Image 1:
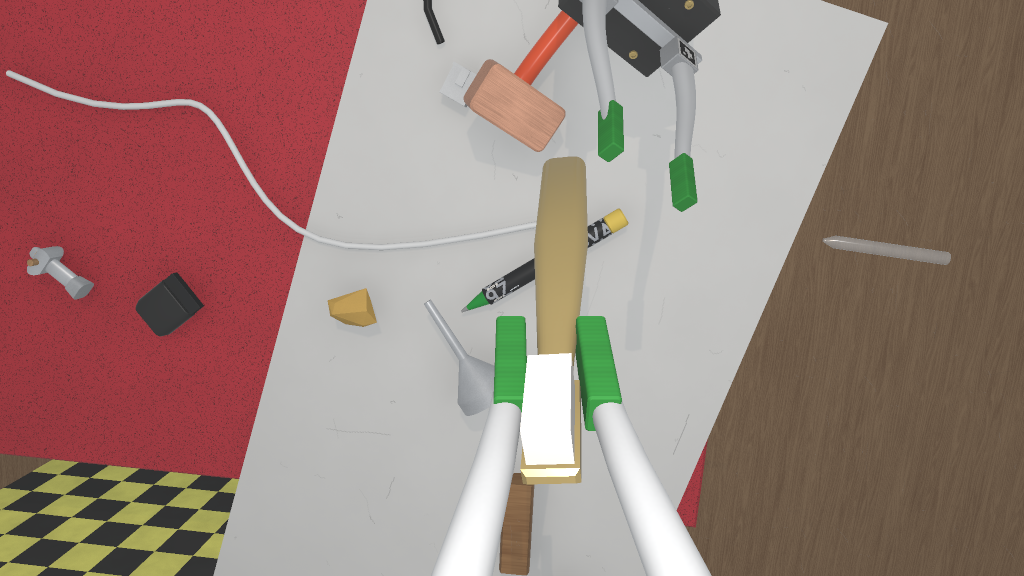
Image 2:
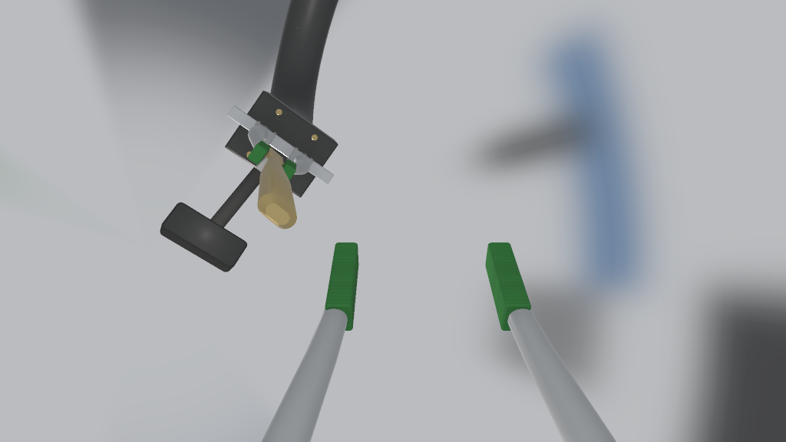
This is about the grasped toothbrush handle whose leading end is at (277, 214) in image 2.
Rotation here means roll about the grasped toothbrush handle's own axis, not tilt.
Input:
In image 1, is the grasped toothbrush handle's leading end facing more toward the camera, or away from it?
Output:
Away
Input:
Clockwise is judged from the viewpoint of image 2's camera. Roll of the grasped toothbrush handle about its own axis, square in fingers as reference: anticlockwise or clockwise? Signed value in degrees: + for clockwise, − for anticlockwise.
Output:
8
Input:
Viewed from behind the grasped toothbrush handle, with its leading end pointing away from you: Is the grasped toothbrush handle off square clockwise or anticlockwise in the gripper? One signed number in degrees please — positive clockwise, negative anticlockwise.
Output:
-8
